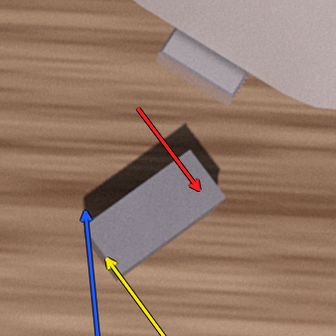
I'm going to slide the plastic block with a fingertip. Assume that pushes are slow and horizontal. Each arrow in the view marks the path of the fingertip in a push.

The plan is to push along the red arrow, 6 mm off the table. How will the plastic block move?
It slides, and turns clockwise by about 50° (seen from above).
